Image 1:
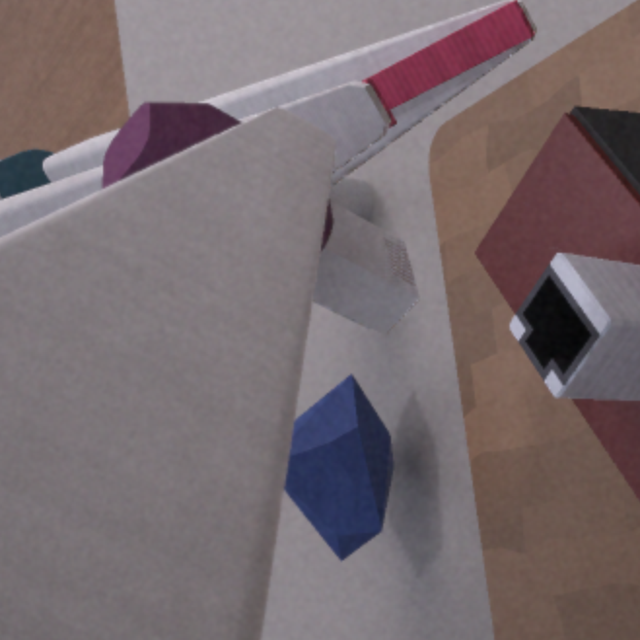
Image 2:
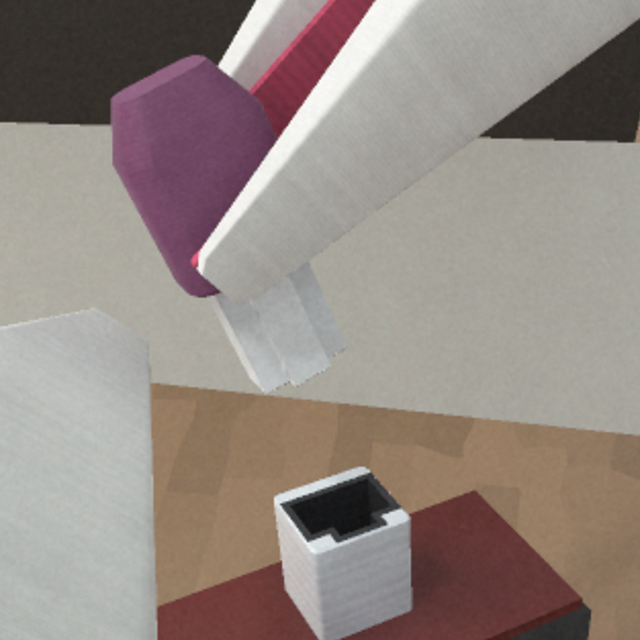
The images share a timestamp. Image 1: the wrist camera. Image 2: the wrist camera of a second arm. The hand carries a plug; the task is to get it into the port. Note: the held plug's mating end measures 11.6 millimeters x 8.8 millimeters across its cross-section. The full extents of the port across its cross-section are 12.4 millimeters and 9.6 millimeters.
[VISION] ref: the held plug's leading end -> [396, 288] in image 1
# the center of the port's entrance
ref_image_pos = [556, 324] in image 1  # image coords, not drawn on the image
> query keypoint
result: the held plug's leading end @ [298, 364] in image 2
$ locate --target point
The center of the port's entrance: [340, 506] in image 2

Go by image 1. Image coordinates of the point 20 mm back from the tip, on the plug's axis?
[258, 215]
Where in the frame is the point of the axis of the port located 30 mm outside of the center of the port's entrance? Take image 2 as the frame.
[325, 316]
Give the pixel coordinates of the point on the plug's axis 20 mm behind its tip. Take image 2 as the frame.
[227, 219]
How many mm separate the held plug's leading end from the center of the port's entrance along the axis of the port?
24.6 mm
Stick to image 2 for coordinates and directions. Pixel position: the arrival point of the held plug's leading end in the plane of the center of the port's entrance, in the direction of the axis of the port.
[314, 515]
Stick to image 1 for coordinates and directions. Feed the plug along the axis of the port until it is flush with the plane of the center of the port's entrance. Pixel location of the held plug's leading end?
[542, 304]
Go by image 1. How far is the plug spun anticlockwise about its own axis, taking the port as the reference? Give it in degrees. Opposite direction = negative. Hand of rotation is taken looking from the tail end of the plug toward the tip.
-2
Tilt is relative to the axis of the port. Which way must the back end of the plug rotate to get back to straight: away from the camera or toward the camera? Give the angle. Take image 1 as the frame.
Toward the camera, 5°
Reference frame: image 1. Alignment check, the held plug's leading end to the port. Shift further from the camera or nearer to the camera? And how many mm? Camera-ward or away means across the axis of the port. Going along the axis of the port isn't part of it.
3.3 mm nearer
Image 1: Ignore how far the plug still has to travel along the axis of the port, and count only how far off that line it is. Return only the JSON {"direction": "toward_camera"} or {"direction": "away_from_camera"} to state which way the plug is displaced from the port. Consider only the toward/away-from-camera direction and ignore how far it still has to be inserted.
{"direction": "away_from_camera"}
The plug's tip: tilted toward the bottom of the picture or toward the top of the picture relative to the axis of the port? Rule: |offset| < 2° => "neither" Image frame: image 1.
down
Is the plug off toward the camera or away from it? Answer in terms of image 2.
toward
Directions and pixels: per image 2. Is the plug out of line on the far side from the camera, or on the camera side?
On the camera side, 1.6 mm.
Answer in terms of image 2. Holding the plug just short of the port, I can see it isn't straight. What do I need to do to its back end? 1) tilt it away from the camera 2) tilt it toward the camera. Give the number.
2
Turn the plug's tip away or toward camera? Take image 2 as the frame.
away
